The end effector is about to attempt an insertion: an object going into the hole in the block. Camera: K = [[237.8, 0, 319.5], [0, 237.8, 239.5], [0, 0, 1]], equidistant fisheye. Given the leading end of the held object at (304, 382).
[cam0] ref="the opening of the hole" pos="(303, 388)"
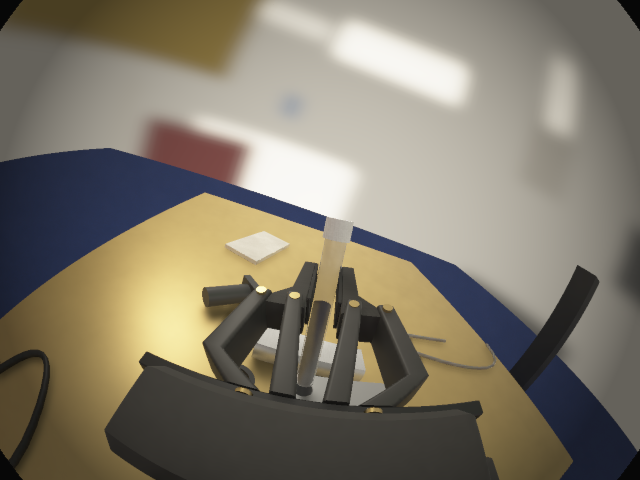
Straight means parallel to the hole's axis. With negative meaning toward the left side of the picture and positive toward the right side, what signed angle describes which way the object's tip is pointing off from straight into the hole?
-2°

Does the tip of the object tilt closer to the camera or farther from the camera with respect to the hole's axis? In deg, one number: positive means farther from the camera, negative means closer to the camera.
-10

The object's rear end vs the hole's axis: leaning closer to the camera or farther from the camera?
Farther

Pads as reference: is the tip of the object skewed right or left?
Left

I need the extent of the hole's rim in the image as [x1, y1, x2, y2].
[293, 381, 312, 395]

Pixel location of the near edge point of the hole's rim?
(301, 395)

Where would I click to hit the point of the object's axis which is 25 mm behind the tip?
(311, 353)

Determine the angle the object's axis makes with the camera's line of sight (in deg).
49

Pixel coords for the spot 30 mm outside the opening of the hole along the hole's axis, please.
(308, 360)

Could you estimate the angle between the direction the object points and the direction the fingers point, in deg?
108

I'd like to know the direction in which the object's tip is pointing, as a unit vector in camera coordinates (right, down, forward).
[-0.20, 0.97, 0.12]

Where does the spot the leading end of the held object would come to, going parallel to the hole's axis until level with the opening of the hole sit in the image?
(303, 389)

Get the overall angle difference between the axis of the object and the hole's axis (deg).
10
